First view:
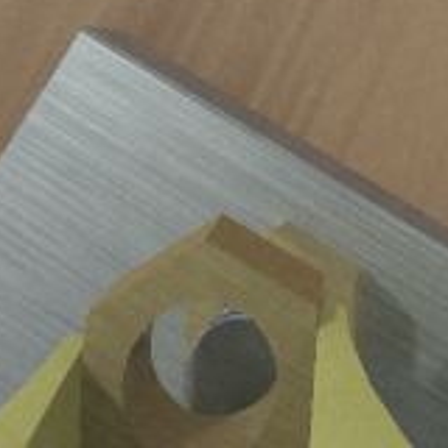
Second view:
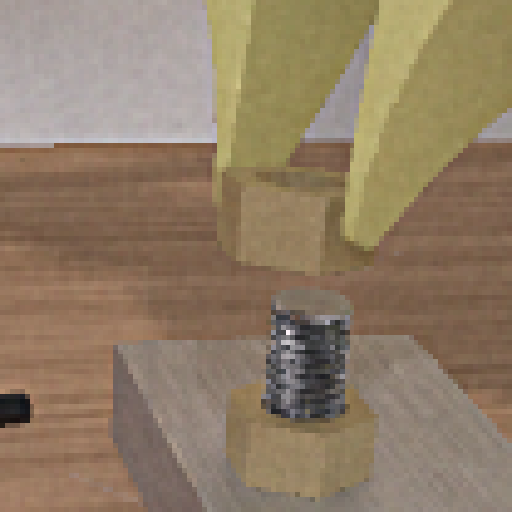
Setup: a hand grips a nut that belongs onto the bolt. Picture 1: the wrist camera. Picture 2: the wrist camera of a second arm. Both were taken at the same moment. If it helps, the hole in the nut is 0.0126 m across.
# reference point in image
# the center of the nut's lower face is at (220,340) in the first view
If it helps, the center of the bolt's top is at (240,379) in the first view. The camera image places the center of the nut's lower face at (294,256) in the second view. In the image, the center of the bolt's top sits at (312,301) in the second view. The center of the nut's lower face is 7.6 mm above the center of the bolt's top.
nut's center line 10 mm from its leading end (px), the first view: (200,383)
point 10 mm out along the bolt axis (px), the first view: (216,413)
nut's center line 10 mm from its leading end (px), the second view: (300,181)
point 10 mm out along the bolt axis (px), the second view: (318,231)
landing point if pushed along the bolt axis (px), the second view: (289,309)
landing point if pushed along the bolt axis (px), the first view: (237,320)
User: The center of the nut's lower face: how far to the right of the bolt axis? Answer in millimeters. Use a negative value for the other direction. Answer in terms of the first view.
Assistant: -1
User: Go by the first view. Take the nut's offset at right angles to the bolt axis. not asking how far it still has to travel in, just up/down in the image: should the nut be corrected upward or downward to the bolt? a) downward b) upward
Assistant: a
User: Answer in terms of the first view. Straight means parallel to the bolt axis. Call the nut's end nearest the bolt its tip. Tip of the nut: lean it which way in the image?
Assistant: Right
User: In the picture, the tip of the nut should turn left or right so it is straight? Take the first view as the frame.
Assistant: right
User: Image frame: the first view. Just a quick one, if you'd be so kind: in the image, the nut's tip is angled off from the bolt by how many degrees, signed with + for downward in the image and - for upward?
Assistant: -5°
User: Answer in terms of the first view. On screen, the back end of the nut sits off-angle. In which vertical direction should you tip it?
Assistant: Up
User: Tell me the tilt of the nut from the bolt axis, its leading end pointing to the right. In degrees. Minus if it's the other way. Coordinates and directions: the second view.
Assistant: 0
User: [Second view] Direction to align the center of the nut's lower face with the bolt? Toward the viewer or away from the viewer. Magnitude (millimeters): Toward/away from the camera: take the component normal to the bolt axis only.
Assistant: away, 4 mm
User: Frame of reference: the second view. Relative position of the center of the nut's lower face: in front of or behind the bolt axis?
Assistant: in front
